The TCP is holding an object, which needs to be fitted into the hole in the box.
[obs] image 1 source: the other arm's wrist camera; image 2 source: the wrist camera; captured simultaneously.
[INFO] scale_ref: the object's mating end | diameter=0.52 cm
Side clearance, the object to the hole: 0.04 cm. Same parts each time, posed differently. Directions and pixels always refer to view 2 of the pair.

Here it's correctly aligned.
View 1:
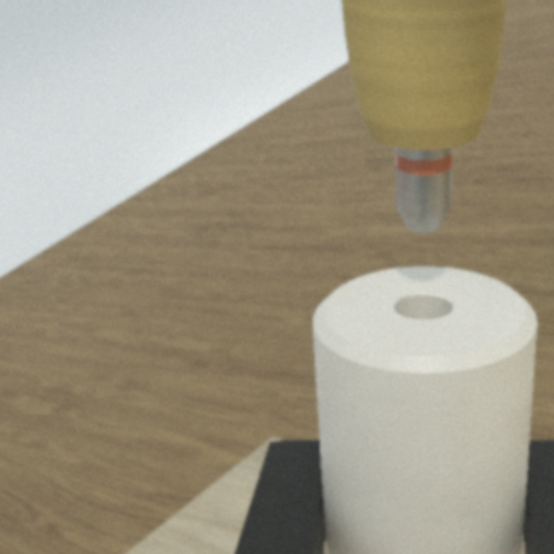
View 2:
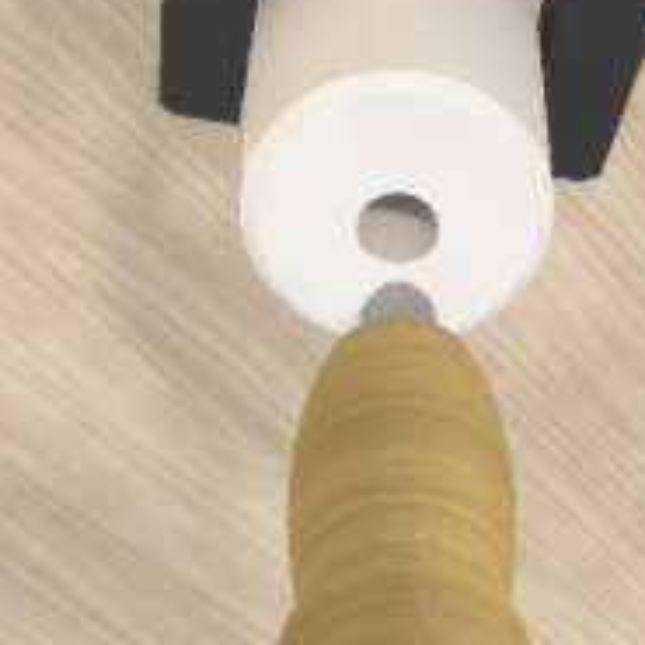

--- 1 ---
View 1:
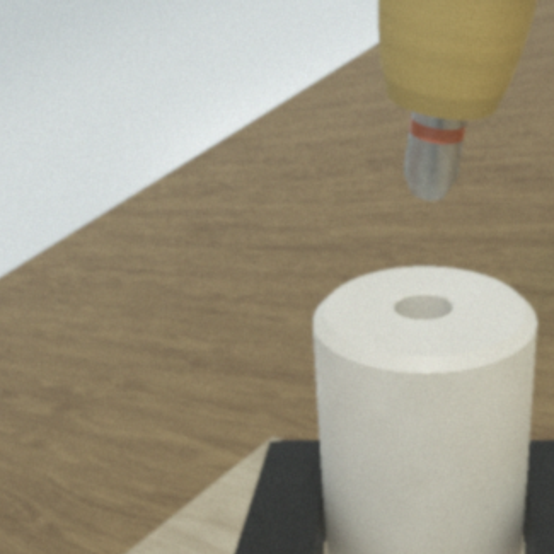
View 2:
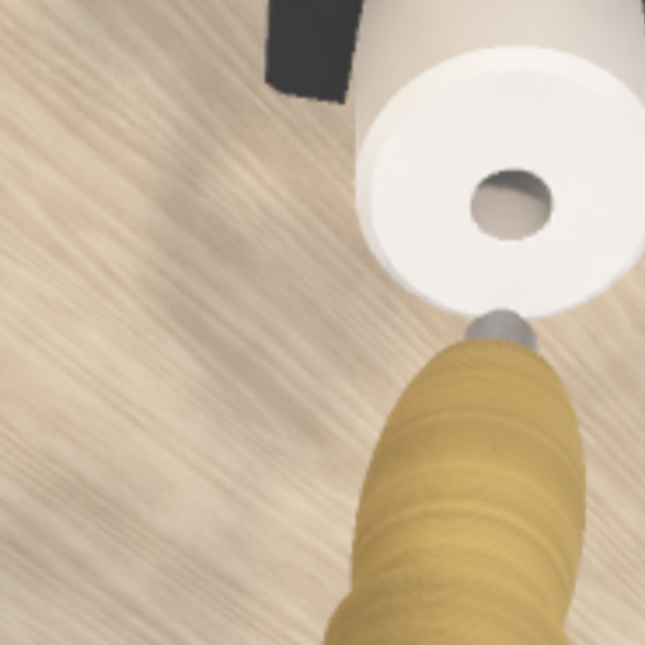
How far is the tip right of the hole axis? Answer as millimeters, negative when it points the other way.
-1
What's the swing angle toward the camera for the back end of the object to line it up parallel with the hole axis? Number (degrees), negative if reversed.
-3
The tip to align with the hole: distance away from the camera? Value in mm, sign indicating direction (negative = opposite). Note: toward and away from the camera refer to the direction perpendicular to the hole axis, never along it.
-3
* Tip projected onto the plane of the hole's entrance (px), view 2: (497, 242)

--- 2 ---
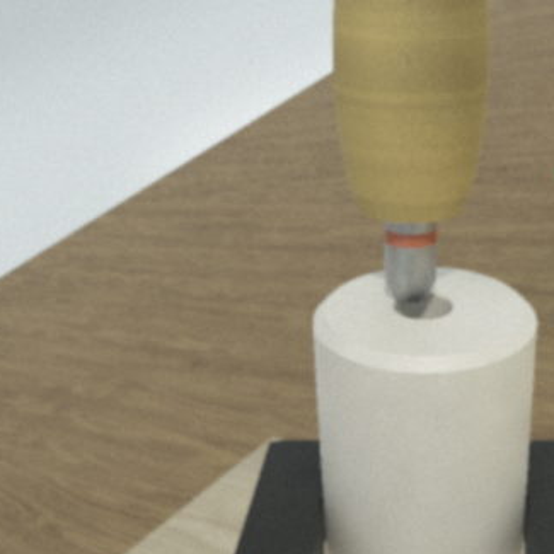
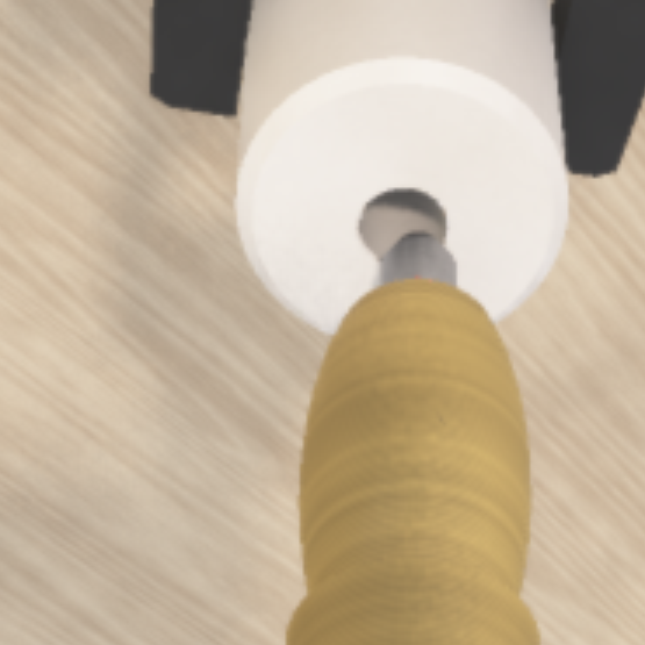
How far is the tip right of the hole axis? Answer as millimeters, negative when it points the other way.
1
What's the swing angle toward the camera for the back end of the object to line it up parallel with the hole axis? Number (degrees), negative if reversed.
5
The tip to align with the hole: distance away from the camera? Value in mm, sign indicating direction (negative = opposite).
-2
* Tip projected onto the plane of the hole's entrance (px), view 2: (418, 248)

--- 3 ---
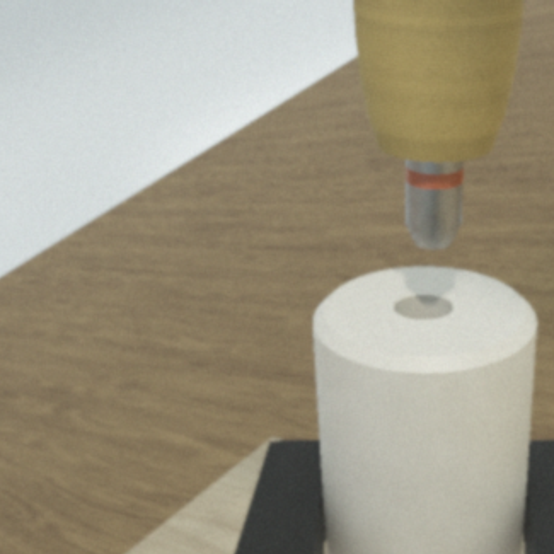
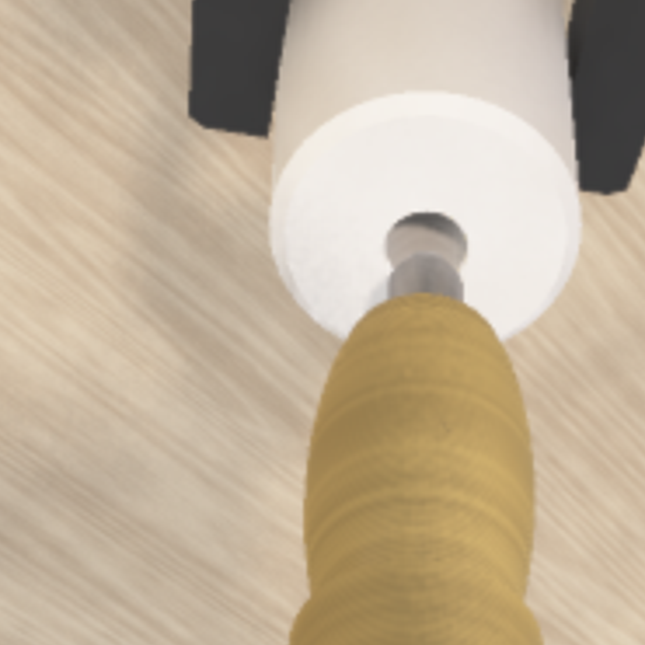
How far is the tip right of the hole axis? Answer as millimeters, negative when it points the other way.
0
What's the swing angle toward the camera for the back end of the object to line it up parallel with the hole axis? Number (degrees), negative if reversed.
2
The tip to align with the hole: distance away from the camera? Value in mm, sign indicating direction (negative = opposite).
4
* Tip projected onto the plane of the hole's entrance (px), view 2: (424, 200)

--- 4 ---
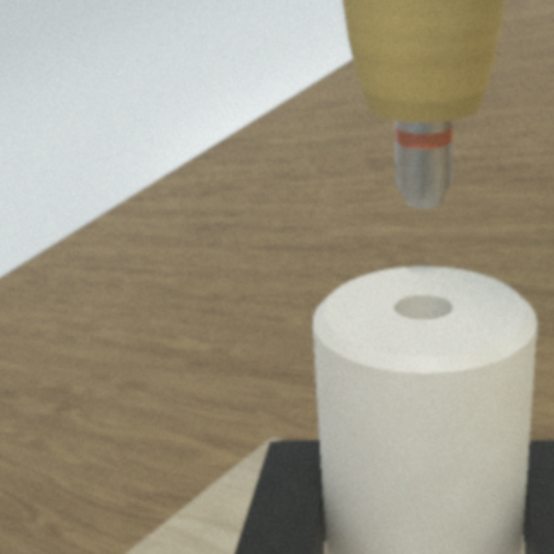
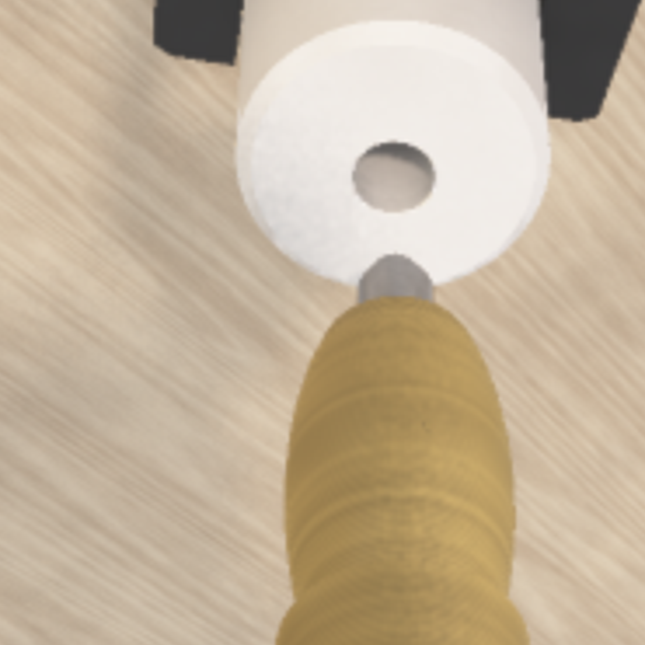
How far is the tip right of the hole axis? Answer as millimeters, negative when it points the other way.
0
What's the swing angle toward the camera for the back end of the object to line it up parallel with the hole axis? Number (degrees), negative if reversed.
0
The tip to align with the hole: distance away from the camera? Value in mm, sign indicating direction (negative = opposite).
0
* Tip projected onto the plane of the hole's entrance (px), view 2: (393, 178)
